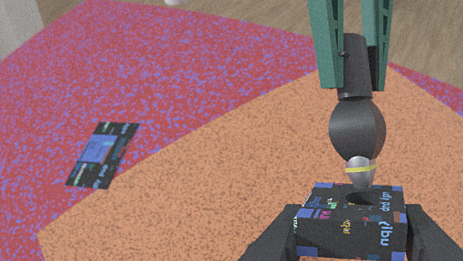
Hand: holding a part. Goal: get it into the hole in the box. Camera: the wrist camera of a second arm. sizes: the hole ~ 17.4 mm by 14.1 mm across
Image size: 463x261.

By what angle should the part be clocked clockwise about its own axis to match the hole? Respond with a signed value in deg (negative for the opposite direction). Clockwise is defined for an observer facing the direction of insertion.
-10
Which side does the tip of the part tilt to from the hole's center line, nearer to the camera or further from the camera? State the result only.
Nearer
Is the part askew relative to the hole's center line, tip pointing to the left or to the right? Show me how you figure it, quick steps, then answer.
Tip at [365, 187]
50 mm back along its center line: [352, 71]
If it were straight, that would be at [368, 69]
The difference has a component of 15.9 px to the left
At about 2.43 px/mm, that's 15.9 / 2.43 = 6.5 mm
Its tail end leans asin(6.5 / 50) = 7° that way, so its tip points to the right
Answer: Right
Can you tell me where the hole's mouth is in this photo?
[365, 198]
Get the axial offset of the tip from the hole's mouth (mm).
3.5 mm
